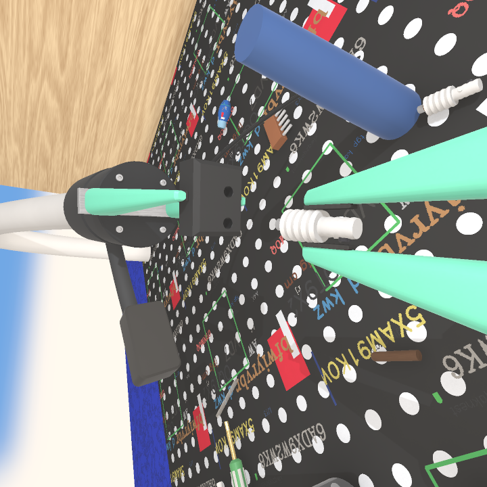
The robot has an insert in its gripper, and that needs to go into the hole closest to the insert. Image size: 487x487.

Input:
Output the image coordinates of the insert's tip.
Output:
[278, 224]

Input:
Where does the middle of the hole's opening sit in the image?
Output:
[227, 223]

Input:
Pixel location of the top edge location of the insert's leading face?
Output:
[279, 218]

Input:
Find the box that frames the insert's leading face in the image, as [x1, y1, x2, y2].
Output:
[274, 218, 282, 230]

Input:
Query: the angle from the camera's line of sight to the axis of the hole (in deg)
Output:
37

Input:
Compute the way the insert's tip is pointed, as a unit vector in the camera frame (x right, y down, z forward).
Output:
[-0.67, -0.09, 0.74]

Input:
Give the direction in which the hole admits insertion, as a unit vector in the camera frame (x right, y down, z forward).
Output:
[-0.65, -0.06, 0.76]

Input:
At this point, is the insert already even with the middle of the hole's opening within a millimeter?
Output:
no

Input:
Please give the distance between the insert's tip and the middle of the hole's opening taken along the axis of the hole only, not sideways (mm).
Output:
37.1

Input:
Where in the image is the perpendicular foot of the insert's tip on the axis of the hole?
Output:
[280, 224]

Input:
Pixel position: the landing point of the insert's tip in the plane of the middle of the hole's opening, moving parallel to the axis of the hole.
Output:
[226, 223]

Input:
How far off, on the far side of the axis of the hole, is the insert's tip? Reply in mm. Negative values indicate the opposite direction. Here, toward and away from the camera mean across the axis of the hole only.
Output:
-1.1

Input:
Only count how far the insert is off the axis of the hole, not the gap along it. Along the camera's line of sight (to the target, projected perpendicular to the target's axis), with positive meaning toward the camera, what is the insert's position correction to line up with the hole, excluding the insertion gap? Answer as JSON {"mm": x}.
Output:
{"mm": -1.1}

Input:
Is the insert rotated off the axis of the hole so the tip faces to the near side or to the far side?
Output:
near side

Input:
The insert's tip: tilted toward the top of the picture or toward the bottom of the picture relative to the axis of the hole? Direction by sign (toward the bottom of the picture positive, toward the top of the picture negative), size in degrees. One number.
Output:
-1

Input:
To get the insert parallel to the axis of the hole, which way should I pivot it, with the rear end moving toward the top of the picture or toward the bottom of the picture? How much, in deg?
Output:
1° up
